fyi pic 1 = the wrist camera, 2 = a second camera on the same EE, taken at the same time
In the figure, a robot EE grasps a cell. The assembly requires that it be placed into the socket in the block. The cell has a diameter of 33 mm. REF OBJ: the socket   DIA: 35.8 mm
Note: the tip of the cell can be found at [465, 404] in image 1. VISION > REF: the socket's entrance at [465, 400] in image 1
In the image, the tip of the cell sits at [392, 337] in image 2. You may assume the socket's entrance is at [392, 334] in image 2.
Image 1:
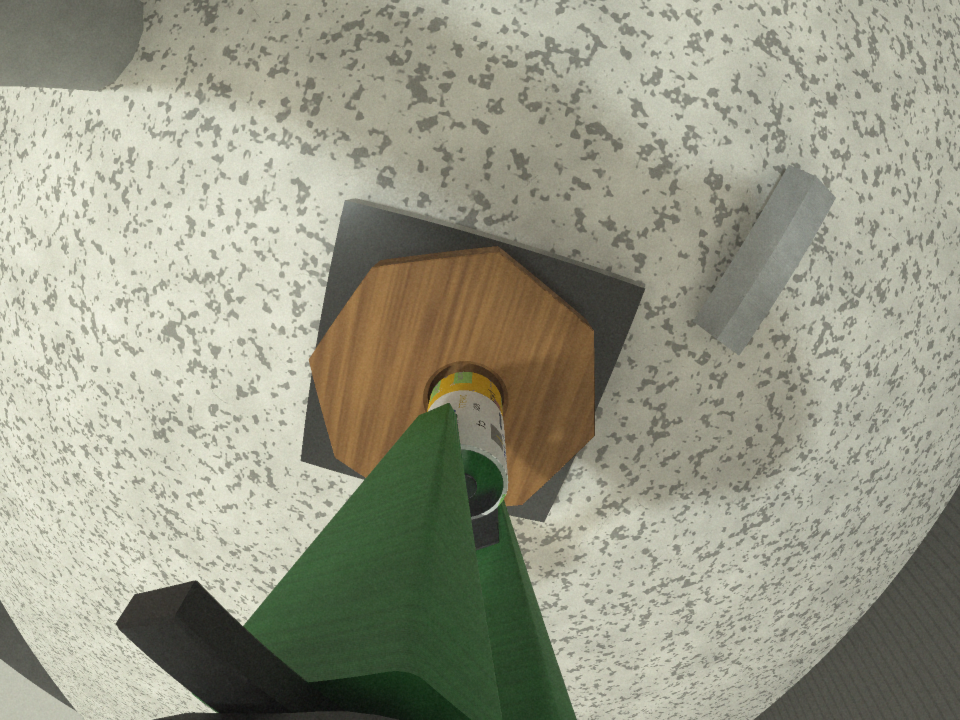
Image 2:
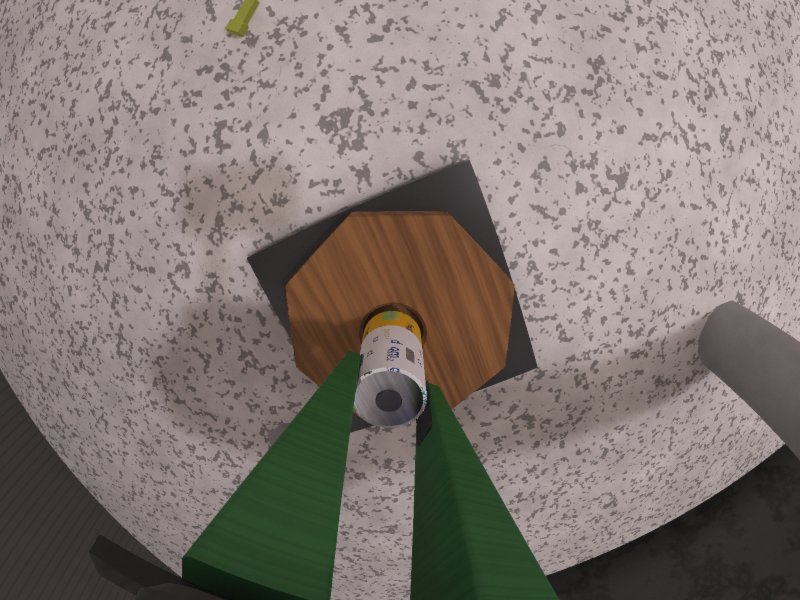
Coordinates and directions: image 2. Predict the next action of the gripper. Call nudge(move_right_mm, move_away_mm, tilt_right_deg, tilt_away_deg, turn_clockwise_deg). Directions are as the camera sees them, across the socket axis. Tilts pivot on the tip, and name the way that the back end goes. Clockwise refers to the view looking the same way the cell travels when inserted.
nudge(0.3, 0.0, 0, 0, 0)
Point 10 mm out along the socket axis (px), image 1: [464, 410]
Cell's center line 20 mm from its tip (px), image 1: [464, 426]
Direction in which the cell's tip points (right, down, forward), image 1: [0.01, -0.37, 0.93]
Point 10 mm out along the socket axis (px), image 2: [392, 342]
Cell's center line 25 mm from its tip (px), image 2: [391, 358]
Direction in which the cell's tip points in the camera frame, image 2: [0.00, -0.36, 0.93]
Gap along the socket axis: 3.6 mm
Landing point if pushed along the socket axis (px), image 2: [392, 334]
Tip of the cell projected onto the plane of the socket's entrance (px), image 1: [466, 401]
